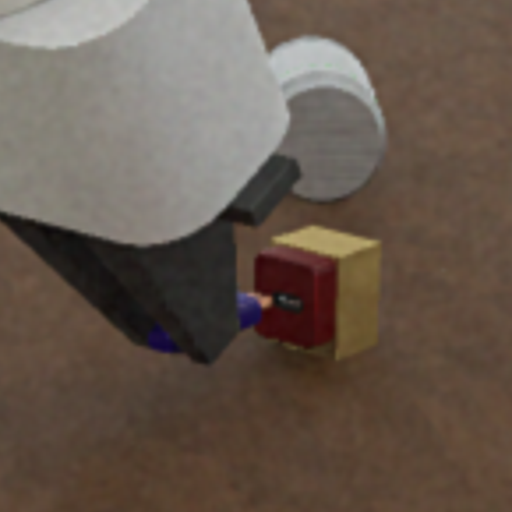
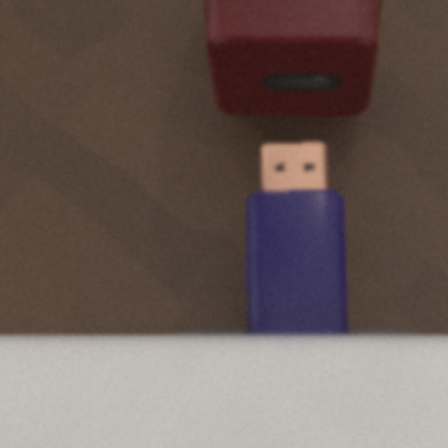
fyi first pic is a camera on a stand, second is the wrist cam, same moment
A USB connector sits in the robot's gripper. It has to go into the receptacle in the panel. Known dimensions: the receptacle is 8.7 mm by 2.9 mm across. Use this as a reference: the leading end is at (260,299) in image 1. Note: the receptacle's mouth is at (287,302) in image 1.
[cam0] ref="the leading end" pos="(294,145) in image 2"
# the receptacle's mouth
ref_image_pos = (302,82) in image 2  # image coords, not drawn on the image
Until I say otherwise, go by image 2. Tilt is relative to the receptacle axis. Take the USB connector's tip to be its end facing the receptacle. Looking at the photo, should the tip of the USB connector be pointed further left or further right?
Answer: It should be pointed further right.

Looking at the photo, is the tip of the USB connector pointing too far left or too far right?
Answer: It's pointing too far left.

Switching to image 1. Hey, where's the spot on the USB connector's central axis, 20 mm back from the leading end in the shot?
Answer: (211,320)

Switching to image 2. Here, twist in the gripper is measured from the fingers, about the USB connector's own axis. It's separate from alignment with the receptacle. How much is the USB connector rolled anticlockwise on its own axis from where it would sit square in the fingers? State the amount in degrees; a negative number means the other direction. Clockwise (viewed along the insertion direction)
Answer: 0.3

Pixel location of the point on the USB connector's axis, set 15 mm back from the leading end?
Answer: (296,260)

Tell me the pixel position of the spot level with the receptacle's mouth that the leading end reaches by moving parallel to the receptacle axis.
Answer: (294,72)

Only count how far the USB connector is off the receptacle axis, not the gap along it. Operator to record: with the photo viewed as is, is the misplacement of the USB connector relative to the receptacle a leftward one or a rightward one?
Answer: Leftward

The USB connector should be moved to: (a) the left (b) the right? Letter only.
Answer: b

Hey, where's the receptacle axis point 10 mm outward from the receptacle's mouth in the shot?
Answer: (301,153)

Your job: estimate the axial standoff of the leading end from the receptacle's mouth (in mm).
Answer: 10.0 mm

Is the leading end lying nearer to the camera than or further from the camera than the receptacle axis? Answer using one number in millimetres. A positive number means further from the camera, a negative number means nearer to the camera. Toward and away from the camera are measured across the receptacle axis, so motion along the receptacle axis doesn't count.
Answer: -2.8

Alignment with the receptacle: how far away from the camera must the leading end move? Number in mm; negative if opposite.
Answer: 2.8

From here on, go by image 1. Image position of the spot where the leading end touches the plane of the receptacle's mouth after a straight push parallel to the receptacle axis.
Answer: (284,291)
